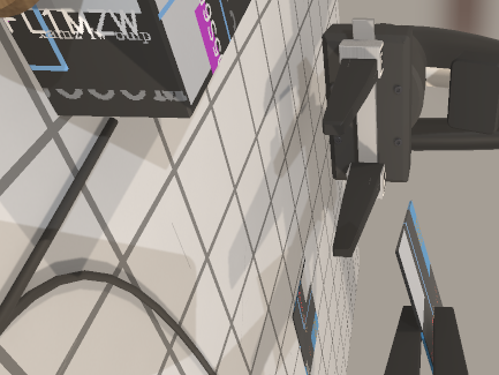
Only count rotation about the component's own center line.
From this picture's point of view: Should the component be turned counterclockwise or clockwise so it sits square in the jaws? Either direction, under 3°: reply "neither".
clockwise
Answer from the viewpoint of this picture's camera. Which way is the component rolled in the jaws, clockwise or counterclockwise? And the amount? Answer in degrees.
17° counterclockwise
